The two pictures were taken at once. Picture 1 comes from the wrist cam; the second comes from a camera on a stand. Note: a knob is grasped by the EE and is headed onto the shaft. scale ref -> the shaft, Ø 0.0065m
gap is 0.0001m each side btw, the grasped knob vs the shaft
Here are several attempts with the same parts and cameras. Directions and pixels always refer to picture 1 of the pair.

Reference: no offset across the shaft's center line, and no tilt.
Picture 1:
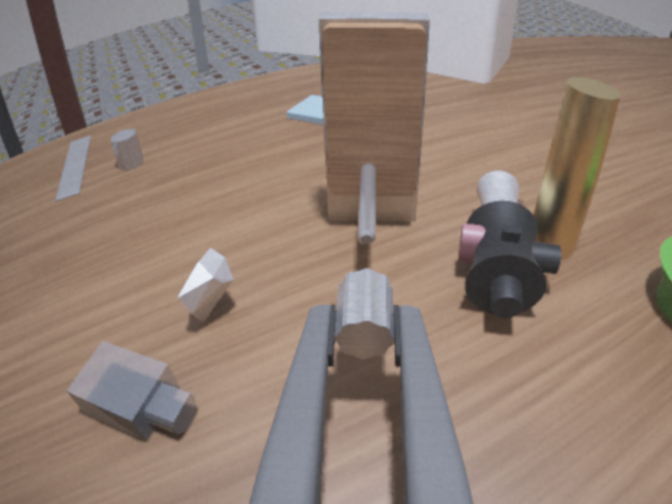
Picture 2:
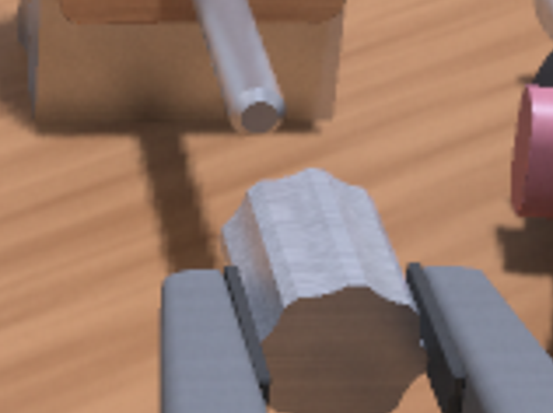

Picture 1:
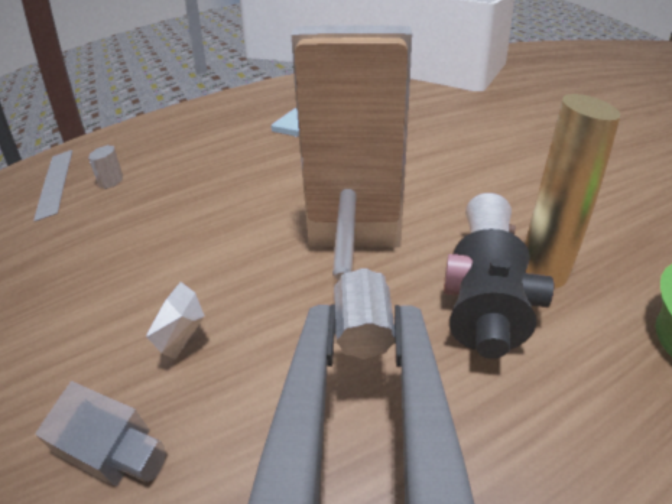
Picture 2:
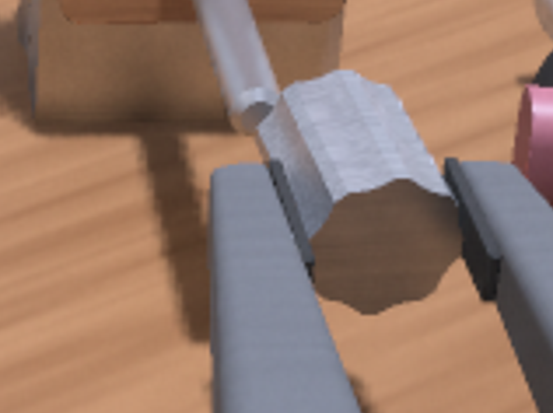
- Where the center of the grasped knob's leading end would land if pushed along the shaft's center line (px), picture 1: (361, 273)
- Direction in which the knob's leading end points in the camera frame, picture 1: [-0.08, -0.76, 0.64]

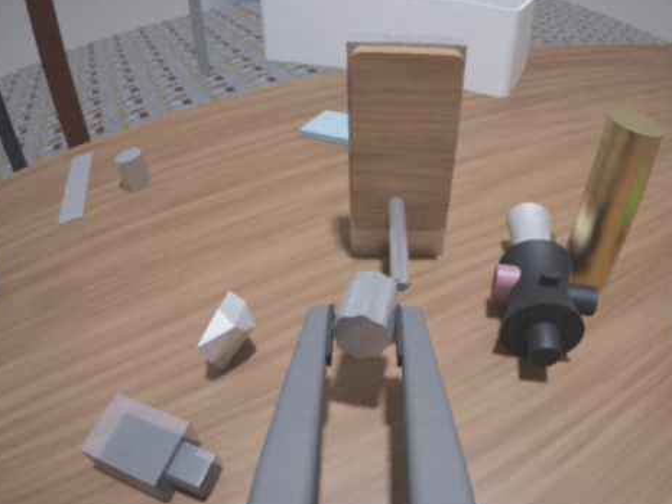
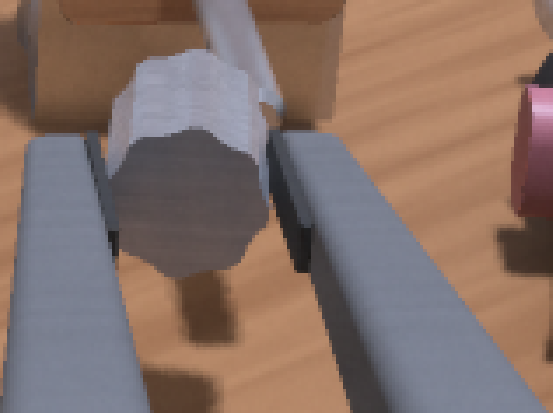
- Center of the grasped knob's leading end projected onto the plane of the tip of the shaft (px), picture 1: (373, 280)
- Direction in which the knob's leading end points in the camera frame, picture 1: [0.17, -0.64, 0.74]

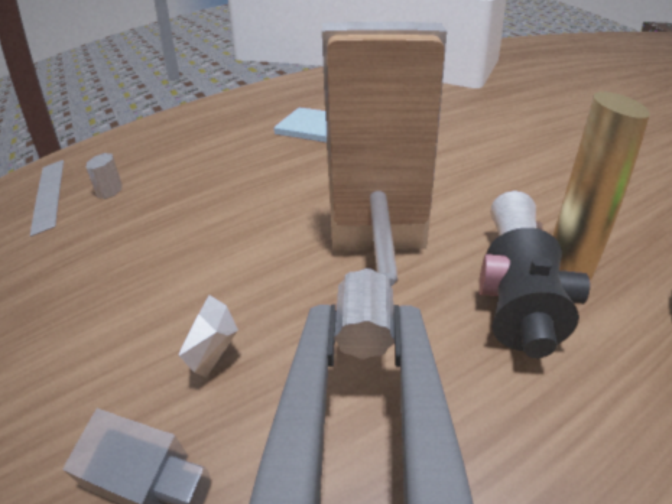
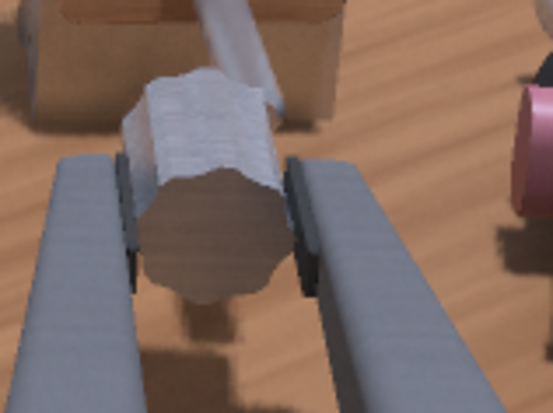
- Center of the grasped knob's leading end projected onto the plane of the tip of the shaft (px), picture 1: (365, 286)
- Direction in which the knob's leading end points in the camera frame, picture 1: [0.00, -0.74, 0.68]

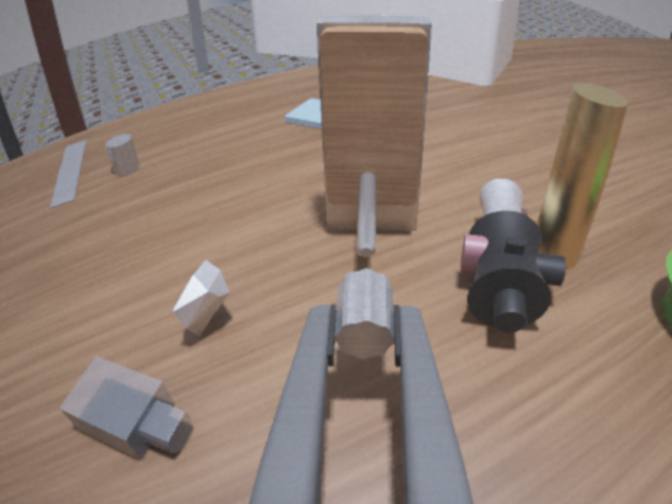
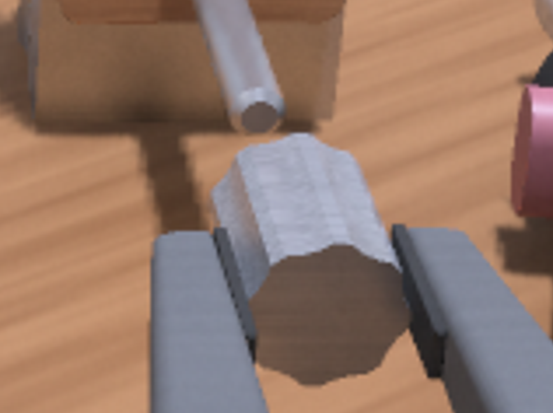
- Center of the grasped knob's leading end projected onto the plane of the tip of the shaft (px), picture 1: (366, 252)
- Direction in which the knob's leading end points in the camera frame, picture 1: [0.00, -0.74, 0.68]
